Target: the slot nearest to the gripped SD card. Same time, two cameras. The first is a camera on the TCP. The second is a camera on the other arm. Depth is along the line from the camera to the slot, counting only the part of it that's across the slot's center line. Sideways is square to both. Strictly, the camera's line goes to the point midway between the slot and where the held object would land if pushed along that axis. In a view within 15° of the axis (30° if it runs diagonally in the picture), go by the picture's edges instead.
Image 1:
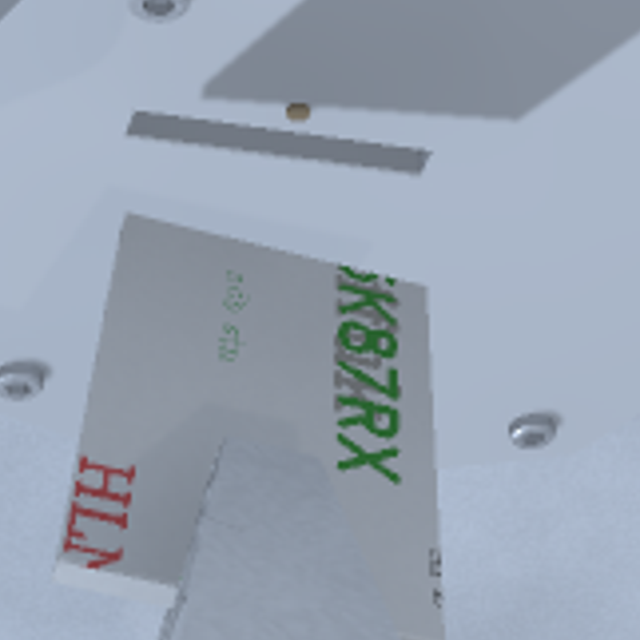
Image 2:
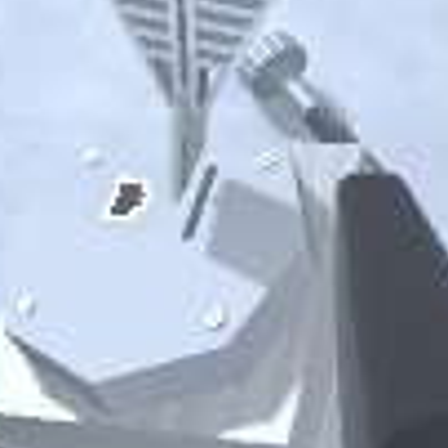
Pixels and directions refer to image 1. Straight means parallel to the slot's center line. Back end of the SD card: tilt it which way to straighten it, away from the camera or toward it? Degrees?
Away from the camera, 18°
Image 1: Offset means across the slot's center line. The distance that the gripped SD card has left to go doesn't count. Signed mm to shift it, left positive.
-1.0 mm
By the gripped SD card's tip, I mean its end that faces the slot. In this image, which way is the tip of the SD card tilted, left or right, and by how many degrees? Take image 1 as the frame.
Right, 4 degrees
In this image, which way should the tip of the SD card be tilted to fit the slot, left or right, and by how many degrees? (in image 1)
Left, 4 degrees
